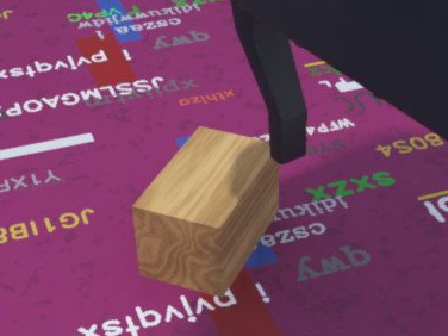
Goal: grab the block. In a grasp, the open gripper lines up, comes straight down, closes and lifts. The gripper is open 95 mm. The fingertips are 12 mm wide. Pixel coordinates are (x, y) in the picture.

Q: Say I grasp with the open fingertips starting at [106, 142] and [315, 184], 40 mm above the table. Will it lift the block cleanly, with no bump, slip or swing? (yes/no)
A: no
